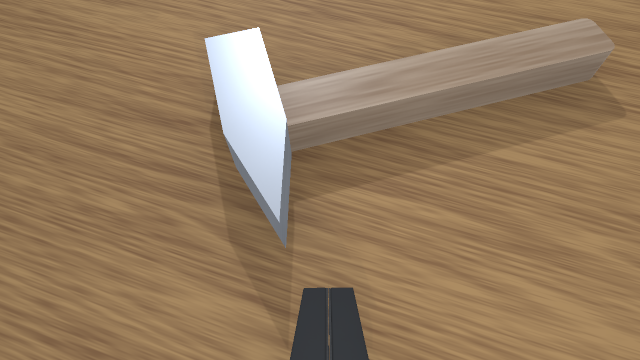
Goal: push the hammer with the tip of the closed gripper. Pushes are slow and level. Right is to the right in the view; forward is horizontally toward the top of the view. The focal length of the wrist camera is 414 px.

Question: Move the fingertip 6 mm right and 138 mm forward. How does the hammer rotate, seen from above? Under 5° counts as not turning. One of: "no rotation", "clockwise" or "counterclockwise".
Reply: counterclockwise

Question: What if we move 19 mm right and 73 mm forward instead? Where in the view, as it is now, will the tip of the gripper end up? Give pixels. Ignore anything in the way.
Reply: [373, 126]

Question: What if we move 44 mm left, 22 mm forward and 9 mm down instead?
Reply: [212, 251]

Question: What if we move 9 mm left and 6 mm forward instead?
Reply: [301, 285]
